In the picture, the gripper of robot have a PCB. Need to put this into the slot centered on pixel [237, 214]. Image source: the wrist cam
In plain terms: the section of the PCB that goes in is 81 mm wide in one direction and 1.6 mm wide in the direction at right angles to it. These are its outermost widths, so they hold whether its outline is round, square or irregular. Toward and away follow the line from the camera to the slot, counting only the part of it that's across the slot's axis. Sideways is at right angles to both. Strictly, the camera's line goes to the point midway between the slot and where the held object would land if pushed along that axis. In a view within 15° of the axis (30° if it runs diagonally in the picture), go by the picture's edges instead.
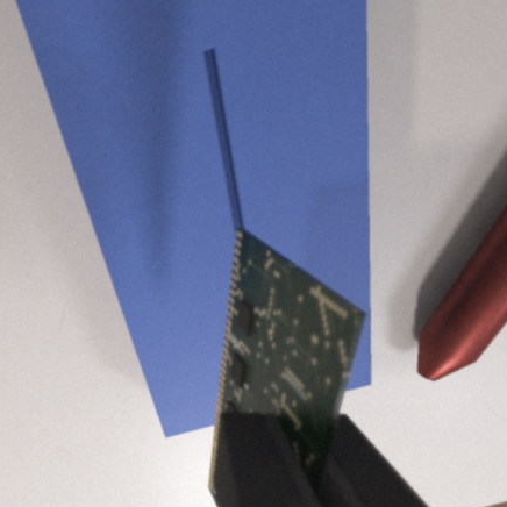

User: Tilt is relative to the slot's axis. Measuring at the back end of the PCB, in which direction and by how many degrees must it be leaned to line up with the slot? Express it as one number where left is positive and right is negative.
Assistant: +8°

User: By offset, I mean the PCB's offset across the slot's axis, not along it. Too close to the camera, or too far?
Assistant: Too far.

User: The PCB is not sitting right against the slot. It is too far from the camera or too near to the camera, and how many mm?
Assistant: Too far from the camera, by 26.9 mm.

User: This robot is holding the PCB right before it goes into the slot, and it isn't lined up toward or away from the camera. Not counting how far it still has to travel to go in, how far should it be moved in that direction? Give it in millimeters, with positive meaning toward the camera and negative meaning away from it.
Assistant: +26.9 mm

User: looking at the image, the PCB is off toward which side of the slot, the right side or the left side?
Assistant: the left side

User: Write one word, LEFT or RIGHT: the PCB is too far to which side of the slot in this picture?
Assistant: LEFT

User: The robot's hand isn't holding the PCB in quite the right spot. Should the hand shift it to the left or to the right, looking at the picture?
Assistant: It should shift it to the right.

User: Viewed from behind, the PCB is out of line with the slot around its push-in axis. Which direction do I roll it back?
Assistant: Counterclockwise

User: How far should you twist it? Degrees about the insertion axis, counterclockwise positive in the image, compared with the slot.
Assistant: +17
